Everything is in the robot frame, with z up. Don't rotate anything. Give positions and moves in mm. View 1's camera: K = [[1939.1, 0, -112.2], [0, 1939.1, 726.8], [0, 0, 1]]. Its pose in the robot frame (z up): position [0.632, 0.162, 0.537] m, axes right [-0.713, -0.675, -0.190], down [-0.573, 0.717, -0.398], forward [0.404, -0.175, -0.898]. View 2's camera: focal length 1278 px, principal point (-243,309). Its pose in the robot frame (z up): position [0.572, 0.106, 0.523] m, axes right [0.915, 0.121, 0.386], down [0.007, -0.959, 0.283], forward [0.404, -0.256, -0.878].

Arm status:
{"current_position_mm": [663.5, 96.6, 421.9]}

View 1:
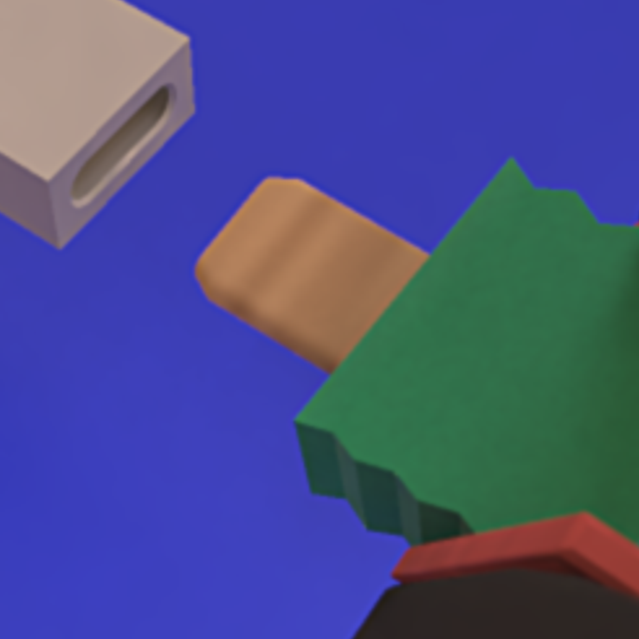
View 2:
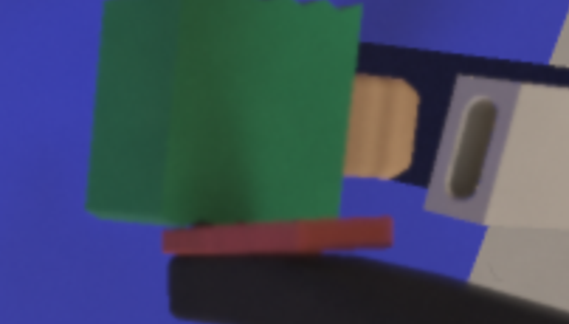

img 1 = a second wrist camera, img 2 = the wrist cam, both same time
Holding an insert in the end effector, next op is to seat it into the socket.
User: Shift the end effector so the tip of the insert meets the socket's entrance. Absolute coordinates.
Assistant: [674.8, 95.1, 421.4]
